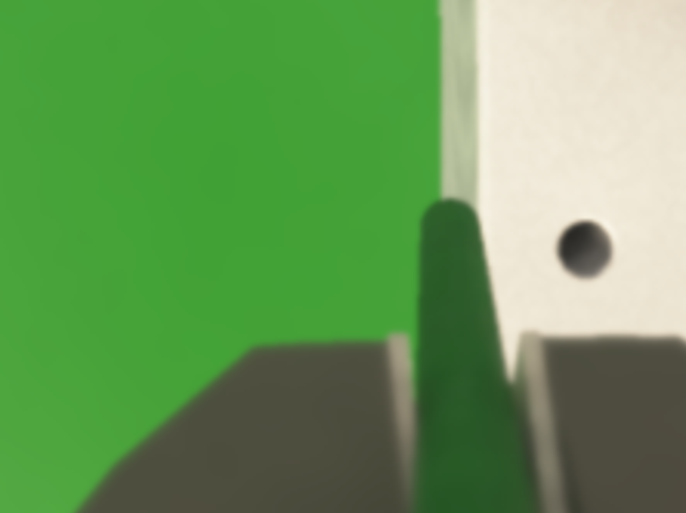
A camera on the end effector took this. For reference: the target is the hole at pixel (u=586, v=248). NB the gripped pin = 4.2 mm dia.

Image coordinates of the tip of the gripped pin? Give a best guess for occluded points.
[450, 228]
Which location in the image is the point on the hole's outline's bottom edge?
[586, 276]
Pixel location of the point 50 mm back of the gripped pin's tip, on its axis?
[467, 445]
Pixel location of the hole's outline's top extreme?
[586, 219]
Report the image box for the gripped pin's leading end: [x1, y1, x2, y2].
[419, 198, 481, 258]
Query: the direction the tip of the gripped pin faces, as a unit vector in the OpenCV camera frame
[0.11, -0.05, 0.99]
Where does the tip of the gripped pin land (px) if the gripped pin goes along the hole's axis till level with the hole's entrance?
[399, 185]
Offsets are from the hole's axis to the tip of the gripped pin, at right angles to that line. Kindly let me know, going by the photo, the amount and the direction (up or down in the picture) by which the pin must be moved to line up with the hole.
Down, 5.2 mm
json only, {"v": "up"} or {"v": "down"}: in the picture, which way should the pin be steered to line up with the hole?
{"v": "down"}
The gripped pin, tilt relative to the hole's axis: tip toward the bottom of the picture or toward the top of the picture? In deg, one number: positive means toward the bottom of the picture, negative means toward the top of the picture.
-1
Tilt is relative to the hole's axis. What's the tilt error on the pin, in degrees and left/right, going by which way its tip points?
10° right
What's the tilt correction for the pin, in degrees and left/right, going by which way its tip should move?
10° left
